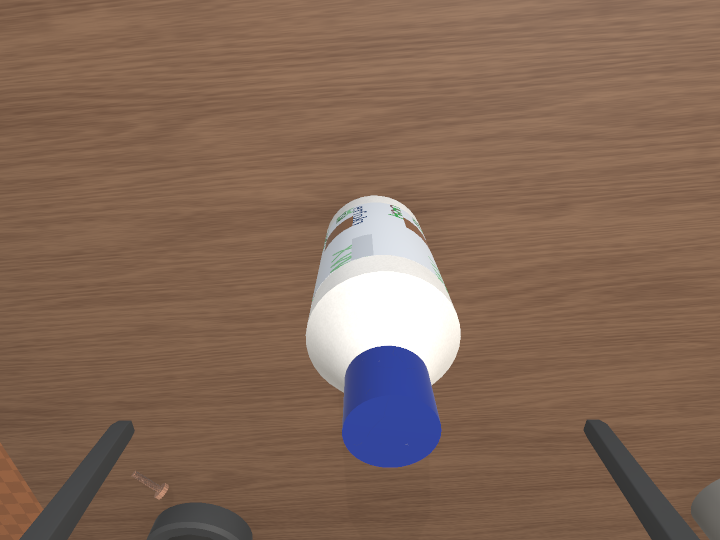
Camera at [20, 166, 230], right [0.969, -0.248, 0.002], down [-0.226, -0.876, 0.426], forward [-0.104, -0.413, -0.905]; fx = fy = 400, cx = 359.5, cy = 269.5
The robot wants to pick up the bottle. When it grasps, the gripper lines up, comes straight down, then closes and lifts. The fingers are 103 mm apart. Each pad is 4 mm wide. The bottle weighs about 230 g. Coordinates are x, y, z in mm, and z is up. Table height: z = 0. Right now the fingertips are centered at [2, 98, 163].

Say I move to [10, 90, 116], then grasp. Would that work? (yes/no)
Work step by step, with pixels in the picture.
Open fingertips: [236, 332] and [539, 331]
Their height above the table: 116 mm
Way in: clear.
The fingers overlap it by 31 mm from their tips.
They meet a corner or a slope.
That's too steep for friction to hold.
Answer: no

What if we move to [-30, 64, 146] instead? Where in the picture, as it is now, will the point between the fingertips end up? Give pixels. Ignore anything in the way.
[286, 480]

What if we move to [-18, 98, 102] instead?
[306, 307]

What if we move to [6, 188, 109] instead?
[283, 4]

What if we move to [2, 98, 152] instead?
[359, 391]
